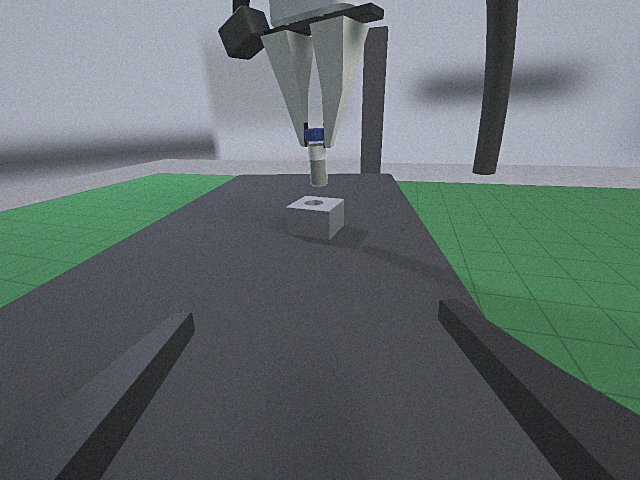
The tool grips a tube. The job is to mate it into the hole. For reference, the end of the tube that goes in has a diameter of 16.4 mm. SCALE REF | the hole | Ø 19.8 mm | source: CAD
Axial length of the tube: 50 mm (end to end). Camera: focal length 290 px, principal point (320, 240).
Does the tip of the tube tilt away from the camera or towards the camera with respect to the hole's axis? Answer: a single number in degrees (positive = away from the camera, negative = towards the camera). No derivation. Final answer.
3.2
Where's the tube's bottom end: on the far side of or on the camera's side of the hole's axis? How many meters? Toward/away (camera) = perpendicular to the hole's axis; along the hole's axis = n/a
Unclear from this view: probably between 0.0180 m to the camera's side and 0.0020 m to the camera's side. I'd look again from closer, or from another side.
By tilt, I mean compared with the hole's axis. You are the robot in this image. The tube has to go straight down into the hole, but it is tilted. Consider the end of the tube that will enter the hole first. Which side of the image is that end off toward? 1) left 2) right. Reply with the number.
2
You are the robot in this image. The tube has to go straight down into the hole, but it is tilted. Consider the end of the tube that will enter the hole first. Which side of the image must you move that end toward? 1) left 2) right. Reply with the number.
1
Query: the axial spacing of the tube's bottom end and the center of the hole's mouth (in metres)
0.0213 m
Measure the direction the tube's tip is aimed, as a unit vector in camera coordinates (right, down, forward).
[0.06, 0.89, 0.45]
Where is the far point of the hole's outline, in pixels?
(313, 200)
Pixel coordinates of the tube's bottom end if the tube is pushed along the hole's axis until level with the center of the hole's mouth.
(319, 205)
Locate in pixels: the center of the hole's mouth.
(313, 202)
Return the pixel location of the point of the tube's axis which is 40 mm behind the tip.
(316, 140)
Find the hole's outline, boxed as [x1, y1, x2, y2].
[304, 200, 323, 205]
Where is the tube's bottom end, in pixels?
(319, 184)
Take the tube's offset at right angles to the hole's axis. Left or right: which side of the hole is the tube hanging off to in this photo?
right
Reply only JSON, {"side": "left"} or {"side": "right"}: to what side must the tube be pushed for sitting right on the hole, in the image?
{"side": "left"}
